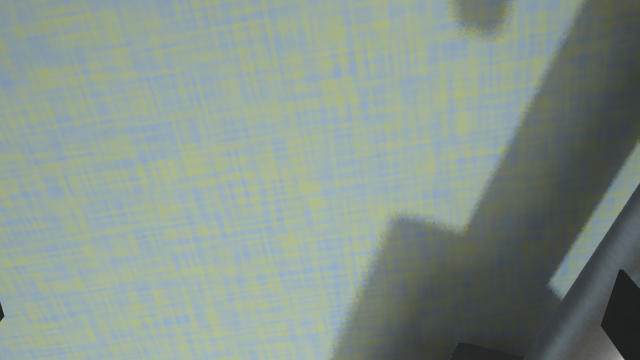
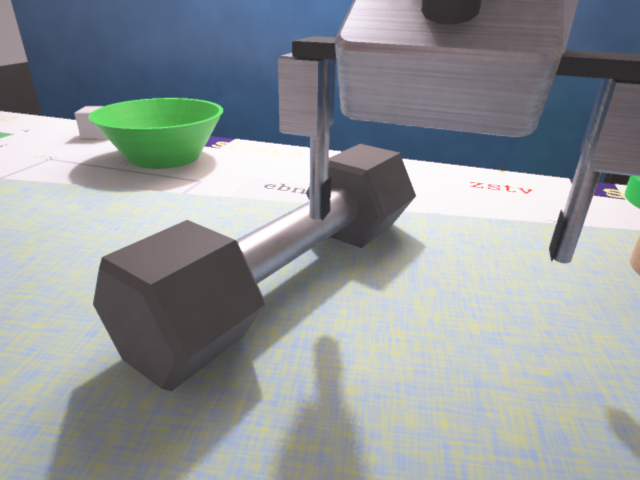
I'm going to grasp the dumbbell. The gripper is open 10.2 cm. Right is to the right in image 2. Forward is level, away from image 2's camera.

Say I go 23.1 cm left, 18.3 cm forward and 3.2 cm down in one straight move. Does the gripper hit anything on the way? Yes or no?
Yes
